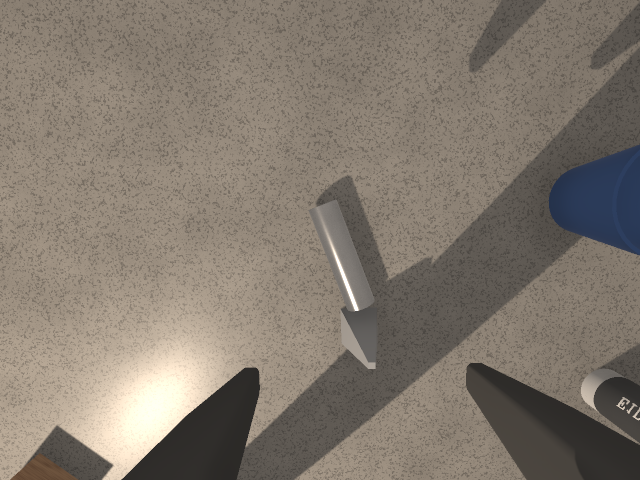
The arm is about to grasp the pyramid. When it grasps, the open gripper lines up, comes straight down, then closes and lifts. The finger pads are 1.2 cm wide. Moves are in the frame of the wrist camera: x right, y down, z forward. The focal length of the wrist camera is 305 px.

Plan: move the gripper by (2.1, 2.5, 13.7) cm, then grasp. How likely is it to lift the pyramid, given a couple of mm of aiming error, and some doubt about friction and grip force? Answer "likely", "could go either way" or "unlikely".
could go either way
